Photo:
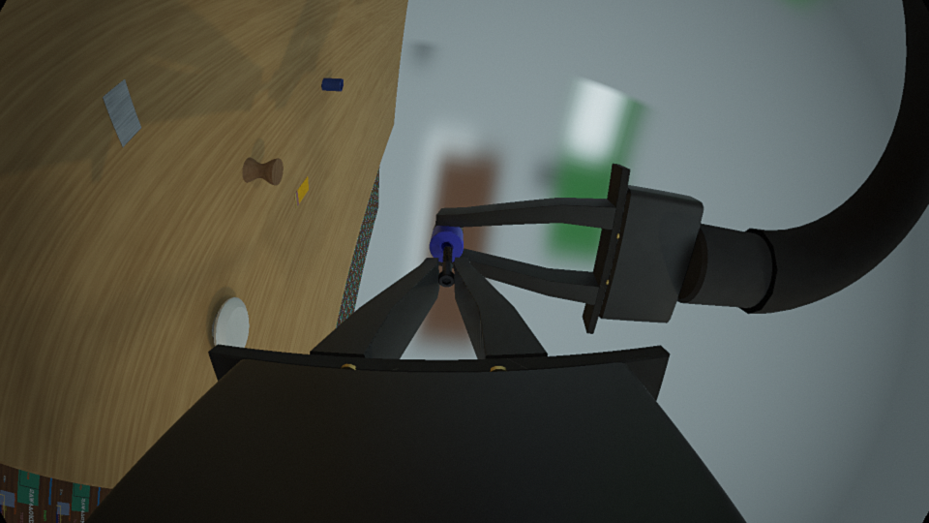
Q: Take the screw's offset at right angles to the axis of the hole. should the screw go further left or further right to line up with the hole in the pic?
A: further left
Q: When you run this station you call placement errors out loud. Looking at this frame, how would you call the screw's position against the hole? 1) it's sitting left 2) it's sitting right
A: 2
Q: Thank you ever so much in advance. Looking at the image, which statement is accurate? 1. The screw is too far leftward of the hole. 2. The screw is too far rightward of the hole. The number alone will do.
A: 2
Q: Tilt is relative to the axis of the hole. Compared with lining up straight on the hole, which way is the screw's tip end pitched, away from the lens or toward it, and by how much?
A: Toward the lens, 10°
